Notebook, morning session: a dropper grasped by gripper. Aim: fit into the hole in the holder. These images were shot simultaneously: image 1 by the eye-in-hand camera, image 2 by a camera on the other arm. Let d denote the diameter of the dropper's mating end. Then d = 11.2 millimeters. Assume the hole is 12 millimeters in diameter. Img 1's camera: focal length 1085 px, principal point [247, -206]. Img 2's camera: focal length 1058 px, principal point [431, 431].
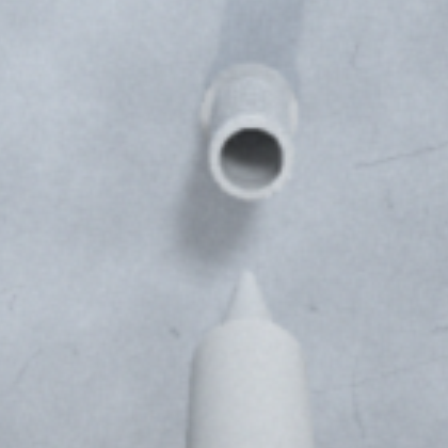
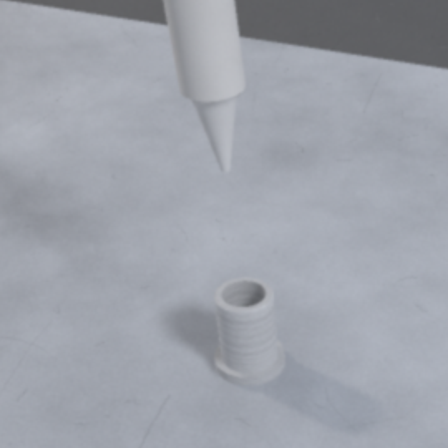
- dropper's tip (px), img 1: [246, 277]
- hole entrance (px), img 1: [251, 159]
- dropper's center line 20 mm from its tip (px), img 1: [248, 365]
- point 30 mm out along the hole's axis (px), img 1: [255, 238]
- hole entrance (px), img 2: [243, 293]
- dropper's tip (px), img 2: [225, 169]
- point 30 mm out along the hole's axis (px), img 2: [234, 196]
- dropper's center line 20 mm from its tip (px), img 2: [213, 93]
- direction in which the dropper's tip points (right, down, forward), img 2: [0.01, 0.74, 0.67]
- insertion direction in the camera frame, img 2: [-0.04, 0.72, 0.69]
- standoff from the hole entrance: 36.0 mm
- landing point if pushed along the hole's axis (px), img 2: [237, 287]
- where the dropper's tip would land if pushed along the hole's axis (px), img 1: [243, 174]
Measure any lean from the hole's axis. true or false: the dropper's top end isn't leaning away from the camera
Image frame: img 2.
false
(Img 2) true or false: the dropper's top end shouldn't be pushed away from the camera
true
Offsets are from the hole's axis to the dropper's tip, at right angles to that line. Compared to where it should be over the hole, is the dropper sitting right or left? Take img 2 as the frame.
left
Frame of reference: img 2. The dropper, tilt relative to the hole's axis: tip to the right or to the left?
right
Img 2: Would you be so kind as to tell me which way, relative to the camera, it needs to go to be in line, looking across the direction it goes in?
Toward the camera
